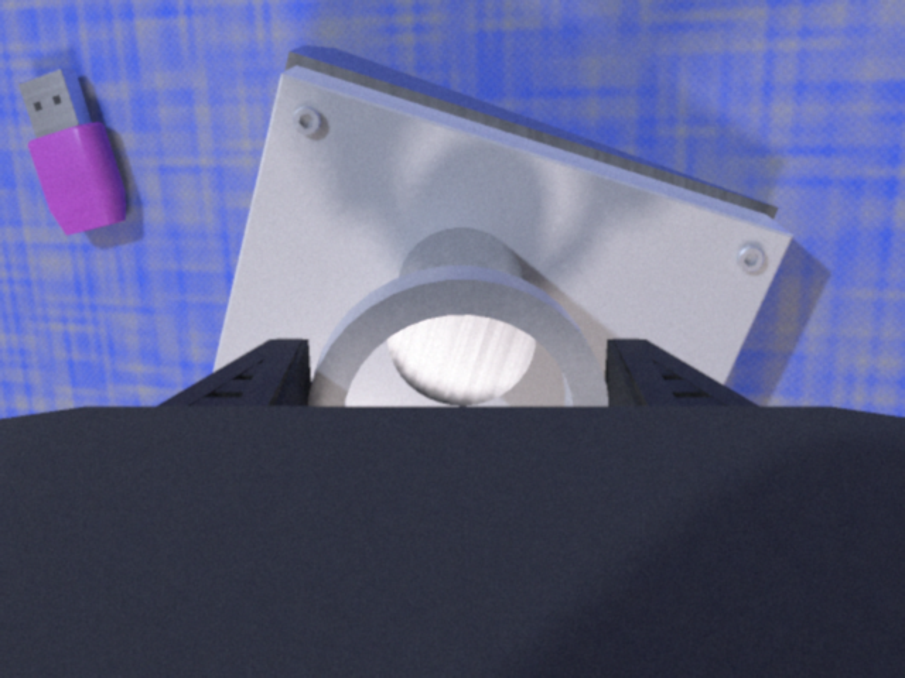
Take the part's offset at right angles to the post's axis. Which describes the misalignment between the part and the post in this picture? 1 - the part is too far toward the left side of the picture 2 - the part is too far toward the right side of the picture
1
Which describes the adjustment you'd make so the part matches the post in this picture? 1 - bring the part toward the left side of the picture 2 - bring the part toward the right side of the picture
2
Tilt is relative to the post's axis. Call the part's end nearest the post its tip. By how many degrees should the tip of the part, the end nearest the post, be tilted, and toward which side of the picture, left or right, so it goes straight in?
4° to the right
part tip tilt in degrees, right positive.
-4
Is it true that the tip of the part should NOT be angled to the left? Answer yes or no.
yes
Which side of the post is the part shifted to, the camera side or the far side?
The far side, 5.3 mm.
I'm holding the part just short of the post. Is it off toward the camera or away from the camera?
It's off away from the camera.
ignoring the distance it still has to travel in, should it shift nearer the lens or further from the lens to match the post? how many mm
nearer the lens, 5.3 mm
